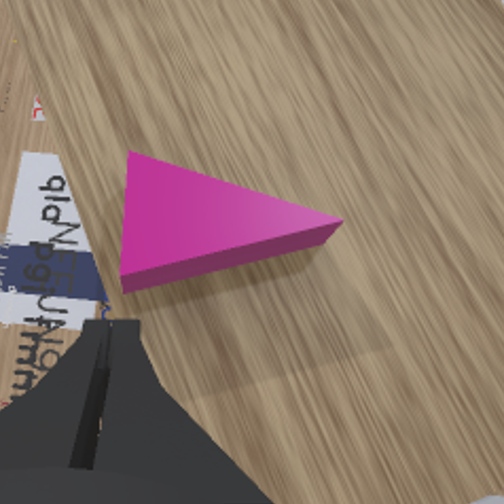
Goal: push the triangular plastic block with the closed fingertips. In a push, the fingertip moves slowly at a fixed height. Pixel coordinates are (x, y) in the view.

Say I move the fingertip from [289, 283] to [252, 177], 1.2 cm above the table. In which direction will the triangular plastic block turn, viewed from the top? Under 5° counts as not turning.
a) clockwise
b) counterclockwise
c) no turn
b
